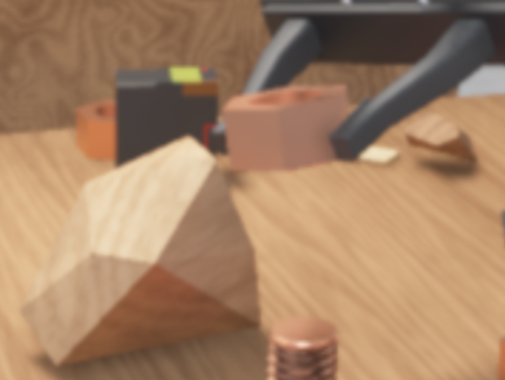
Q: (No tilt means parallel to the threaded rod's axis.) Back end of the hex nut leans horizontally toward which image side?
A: Left
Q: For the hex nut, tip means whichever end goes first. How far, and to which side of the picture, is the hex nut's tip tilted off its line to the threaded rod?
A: 8.3° to the right
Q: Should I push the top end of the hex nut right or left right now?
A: Right
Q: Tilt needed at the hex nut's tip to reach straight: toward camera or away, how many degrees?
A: Away, 7.5°
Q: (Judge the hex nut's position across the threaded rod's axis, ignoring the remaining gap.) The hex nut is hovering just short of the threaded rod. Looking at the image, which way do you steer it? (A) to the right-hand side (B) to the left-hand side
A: A
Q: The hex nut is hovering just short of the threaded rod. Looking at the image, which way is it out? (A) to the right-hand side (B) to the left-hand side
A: B
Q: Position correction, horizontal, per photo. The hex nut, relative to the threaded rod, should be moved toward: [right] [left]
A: Right
